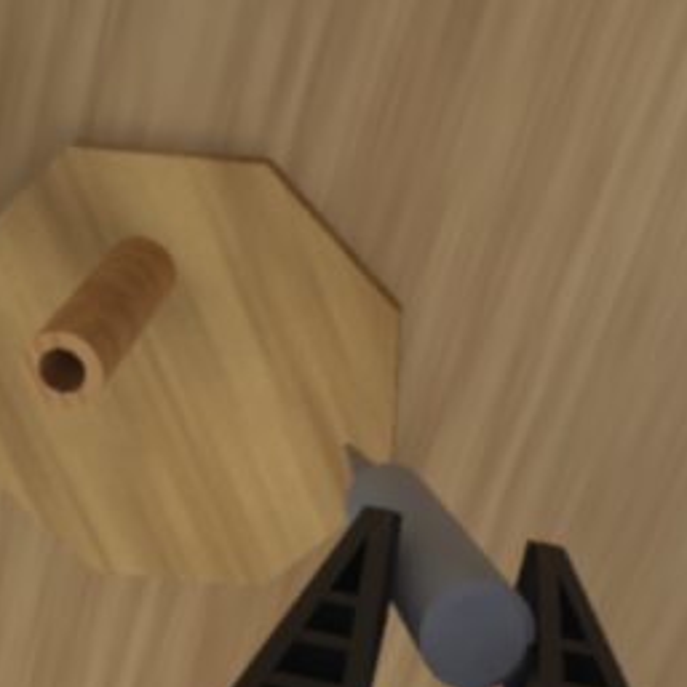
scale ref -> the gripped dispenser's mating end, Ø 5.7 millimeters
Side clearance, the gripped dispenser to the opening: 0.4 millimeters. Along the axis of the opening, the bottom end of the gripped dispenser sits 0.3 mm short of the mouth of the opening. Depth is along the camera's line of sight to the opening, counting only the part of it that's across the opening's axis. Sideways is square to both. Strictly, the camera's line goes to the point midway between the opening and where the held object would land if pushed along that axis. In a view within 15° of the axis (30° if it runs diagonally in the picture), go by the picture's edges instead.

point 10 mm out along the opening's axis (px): (40, 398)
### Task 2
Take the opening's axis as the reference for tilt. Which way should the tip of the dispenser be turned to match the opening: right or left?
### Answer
Right
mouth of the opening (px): (62, 370)
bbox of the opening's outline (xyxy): [38, 348, 86, 393]
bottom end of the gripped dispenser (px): (348, 447)
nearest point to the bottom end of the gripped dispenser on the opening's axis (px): (61, 371)
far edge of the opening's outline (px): (52, 389)
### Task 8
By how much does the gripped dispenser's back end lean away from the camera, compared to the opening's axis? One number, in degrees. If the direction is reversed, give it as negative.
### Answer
-19
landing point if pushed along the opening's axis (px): (348, 446)
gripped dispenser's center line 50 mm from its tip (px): (402, 526)
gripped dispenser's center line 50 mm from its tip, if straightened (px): (287, 626)
